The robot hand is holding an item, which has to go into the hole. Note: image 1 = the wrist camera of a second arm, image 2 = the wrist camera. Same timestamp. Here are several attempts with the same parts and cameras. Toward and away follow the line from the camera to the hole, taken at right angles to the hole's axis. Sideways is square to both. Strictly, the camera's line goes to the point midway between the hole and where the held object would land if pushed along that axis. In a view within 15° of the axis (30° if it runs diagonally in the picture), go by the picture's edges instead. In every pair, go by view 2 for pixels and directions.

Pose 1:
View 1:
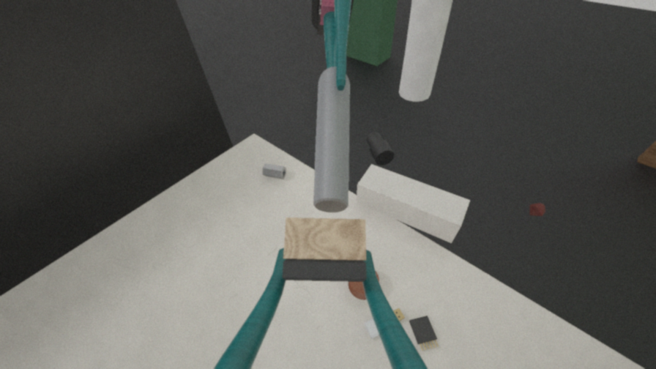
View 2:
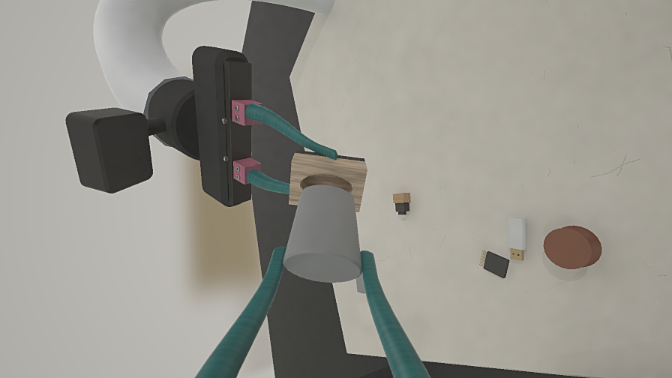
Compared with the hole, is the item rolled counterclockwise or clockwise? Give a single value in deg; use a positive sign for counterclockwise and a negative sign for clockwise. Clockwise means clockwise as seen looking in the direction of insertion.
-2
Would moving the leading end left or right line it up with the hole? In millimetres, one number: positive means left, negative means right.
1
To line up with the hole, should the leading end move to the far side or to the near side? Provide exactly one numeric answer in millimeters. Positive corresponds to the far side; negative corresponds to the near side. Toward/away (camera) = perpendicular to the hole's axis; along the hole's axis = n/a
-2
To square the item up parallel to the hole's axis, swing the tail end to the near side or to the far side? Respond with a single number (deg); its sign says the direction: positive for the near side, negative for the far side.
0
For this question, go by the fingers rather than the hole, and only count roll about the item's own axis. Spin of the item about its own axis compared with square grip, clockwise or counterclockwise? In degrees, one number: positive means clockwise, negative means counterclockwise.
6

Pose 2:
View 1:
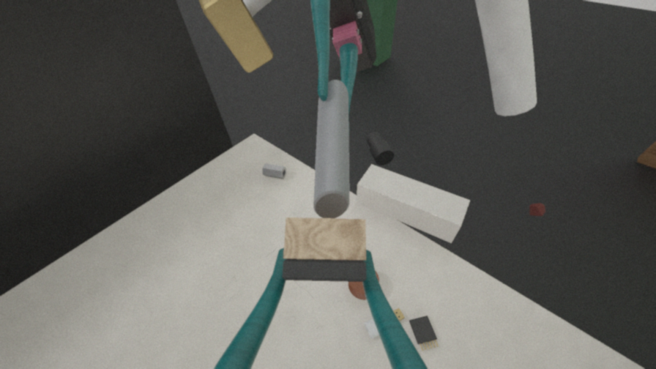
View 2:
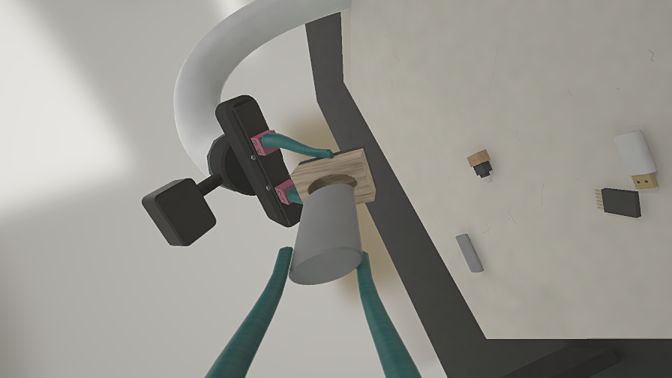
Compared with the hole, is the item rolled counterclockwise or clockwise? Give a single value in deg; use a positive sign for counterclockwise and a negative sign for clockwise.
4
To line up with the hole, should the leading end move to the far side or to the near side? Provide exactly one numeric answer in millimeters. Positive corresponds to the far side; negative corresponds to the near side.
-3
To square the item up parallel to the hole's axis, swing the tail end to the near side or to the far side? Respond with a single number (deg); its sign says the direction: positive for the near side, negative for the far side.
-8
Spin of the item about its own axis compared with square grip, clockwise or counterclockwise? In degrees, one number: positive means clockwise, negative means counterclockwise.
-27

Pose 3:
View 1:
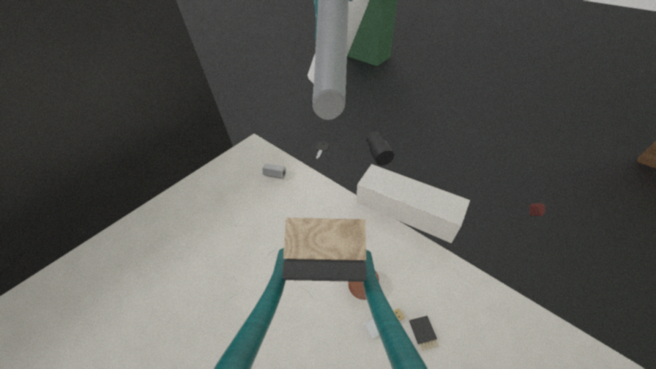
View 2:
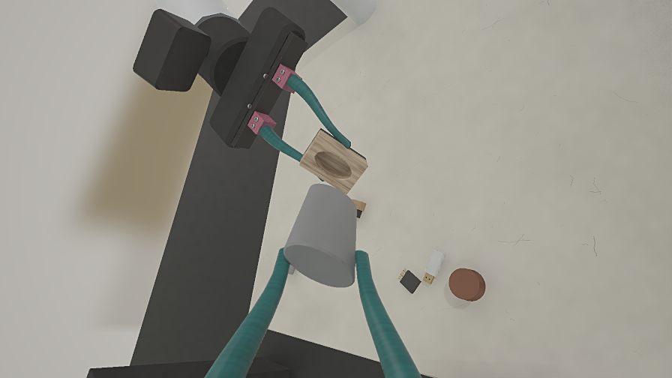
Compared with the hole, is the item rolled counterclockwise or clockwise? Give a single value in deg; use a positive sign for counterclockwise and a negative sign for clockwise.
3
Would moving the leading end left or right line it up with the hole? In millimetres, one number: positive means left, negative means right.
0
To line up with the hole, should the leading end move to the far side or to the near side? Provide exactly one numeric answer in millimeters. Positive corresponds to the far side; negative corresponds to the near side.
0
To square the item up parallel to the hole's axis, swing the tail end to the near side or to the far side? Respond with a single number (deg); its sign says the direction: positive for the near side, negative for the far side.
-2
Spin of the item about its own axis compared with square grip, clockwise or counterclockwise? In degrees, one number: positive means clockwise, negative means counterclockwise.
28
